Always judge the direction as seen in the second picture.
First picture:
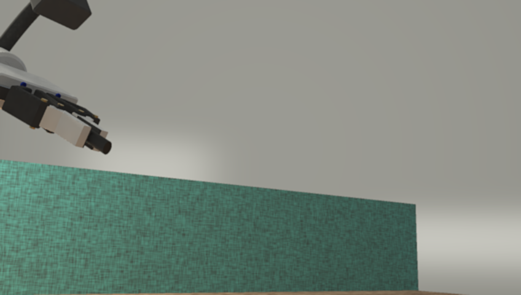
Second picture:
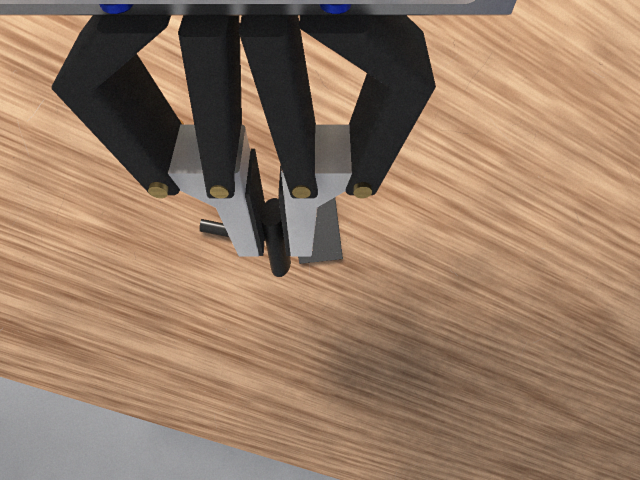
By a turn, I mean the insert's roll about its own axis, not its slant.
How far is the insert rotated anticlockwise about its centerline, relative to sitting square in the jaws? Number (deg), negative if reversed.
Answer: -8
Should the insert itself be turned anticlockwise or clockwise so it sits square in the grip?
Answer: anticlockwise
